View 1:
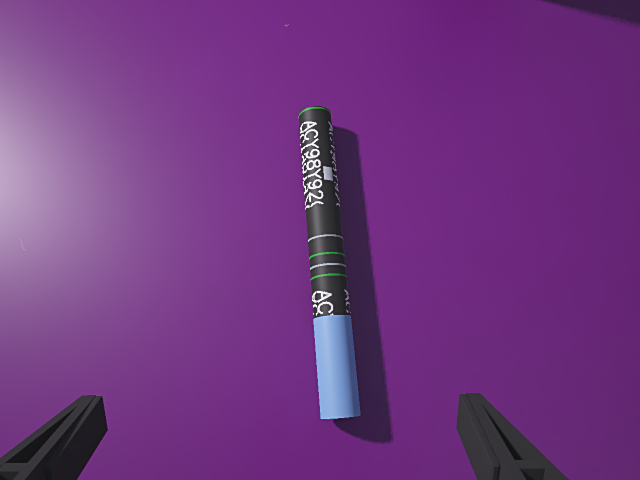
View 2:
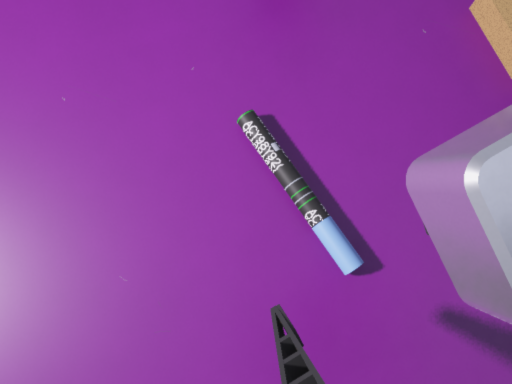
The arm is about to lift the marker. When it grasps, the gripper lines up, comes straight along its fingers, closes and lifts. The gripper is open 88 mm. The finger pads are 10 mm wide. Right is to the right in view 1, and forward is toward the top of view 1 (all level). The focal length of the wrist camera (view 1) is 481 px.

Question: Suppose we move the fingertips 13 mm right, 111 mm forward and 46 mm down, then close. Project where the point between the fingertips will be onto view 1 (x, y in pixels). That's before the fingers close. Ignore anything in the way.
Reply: (329, 121)

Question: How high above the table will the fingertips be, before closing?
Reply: 41 mm

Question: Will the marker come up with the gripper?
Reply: No.
